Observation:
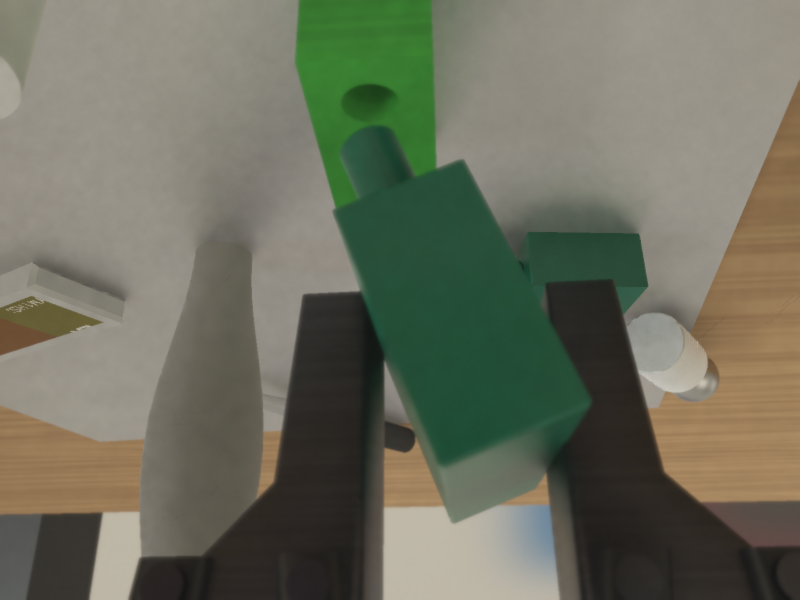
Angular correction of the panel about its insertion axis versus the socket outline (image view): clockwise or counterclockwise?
clockwise
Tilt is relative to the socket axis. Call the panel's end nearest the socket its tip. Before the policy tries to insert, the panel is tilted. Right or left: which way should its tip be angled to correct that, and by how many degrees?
Right, 21 degrees
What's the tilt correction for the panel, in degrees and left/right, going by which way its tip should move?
21° right
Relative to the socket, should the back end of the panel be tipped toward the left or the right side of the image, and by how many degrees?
Toward the left side, 21 degrees
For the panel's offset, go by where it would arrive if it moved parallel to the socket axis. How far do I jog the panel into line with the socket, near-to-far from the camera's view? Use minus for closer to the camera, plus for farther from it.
+3.2 mm
